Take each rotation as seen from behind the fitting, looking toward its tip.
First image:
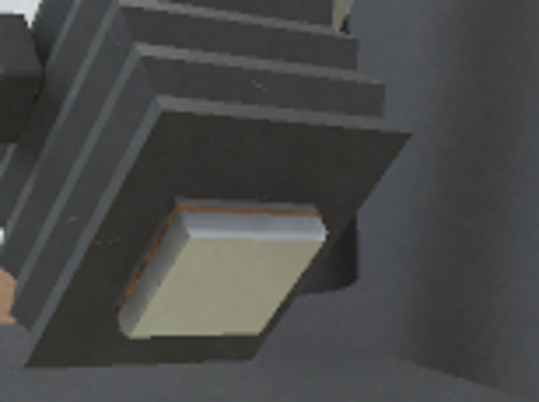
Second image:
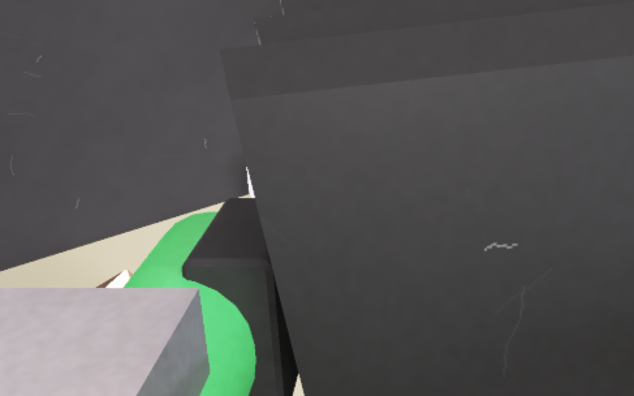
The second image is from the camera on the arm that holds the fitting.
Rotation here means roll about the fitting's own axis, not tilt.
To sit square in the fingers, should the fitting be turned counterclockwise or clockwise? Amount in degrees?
7° clockwise

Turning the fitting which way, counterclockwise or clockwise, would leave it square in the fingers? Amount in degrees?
7° clockwise
